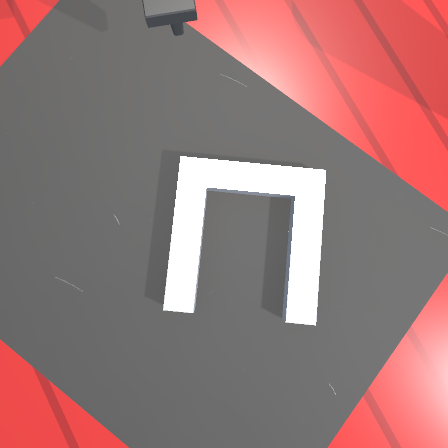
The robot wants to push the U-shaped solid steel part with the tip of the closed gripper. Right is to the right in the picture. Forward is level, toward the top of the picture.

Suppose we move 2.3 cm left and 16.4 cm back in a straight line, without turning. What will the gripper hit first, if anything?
Nothing
